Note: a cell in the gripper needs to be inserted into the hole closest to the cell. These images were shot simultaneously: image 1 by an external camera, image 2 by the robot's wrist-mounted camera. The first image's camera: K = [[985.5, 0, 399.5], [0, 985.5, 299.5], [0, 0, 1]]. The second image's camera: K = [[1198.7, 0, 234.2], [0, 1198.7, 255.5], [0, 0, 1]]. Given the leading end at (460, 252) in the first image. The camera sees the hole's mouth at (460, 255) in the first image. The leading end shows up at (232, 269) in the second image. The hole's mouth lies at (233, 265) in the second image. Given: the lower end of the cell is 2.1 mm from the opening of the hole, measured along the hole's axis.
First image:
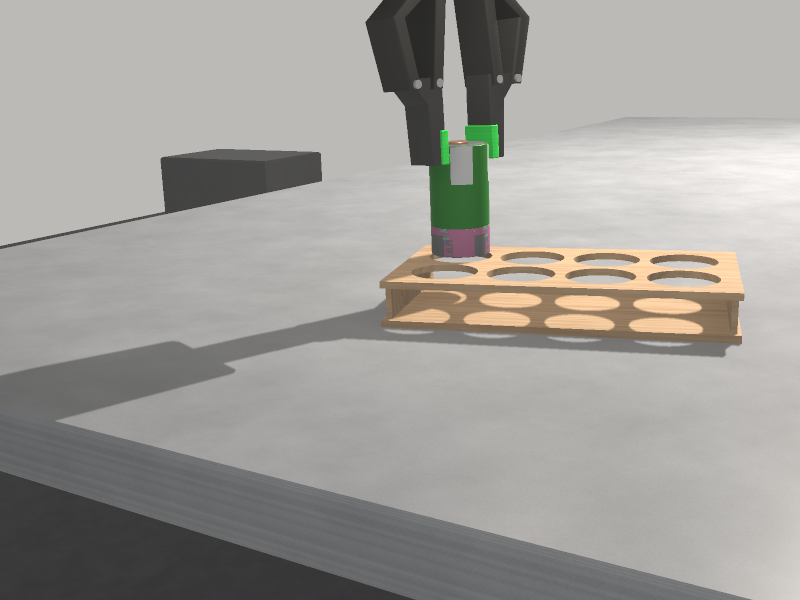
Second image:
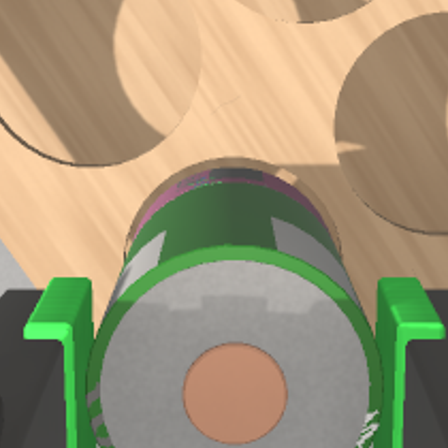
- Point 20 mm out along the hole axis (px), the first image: (460, 220)
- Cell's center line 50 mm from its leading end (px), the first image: (458, 163)
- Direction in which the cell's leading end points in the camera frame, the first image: [0.04, 0.97, 0.25]
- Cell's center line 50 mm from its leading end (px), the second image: (234, 362)
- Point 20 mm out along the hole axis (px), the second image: (232, 295)
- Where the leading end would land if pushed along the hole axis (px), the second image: (232, 266)
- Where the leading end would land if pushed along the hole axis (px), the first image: (460, 255)
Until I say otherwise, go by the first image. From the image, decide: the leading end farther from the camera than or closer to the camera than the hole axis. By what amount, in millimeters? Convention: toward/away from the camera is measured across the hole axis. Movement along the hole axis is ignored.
0 mm
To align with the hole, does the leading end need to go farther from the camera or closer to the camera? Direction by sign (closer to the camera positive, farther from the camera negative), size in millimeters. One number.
0
